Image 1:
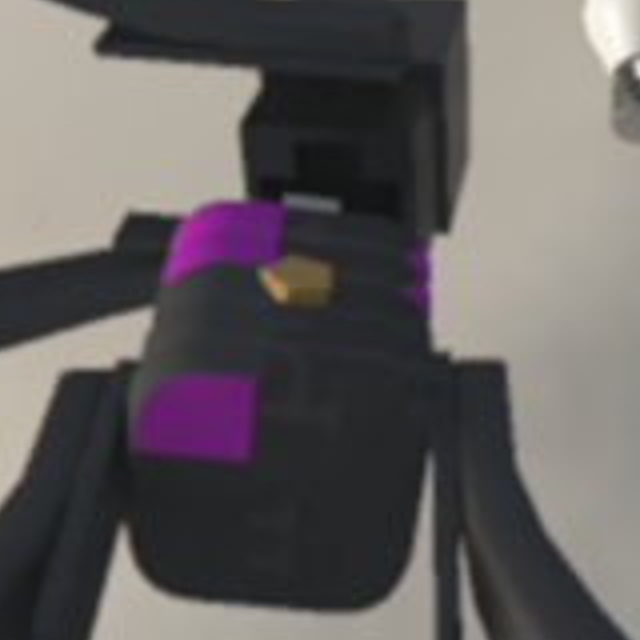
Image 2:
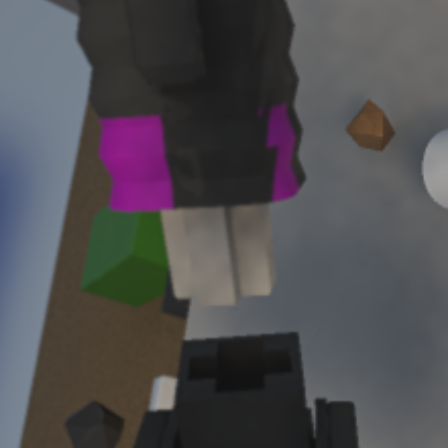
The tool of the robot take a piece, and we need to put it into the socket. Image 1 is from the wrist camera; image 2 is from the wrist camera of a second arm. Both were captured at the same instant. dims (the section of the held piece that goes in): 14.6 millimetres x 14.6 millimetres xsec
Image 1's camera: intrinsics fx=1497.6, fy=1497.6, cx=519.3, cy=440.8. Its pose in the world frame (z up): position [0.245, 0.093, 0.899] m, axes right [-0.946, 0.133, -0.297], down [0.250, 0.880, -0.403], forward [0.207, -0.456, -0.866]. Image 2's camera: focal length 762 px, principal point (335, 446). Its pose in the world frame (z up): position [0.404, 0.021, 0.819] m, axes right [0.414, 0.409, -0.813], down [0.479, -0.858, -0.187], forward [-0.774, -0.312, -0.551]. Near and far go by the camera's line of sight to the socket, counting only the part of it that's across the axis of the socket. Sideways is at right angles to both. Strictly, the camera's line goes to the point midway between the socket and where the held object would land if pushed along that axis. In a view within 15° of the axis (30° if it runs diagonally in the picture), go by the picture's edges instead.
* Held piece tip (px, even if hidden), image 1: (306, 256)
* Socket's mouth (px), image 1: (331, 209)
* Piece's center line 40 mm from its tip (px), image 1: (278, 467)
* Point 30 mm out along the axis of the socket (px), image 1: (275, 343)
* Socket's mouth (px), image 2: (240, 364)
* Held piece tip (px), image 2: (226, 291)
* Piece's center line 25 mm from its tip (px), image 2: (203, 114)
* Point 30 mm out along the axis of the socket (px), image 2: (217, 177)
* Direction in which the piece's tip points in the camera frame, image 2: [0.06, 0.88, 0.47]
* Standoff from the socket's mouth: 13.0 mm
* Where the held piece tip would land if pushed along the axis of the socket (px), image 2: (236, 365)
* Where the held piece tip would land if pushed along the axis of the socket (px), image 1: (328, 204)

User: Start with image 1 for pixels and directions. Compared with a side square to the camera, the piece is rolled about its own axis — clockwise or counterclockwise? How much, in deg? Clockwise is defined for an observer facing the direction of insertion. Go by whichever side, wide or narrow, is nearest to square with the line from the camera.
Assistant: Counterclockwise, 1°

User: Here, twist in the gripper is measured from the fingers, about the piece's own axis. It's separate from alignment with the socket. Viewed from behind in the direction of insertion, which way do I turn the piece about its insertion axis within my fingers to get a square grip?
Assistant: Anticlockwise

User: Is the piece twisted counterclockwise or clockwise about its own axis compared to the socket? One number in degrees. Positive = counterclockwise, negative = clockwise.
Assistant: -9

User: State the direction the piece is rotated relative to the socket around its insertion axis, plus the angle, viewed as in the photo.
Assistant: clockwise, 9°

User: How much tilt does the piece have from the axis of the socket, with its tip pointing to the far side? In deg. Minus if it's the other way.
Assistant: +4

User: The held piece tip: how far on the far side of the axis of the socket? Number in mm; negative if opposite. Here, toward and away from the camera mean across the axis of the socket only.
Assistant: -0.5

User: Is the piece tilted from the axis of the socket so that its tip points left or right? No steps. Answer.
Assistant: Left

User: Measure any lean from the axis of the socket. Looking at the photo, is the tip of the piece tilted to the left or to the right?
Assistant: To the left.
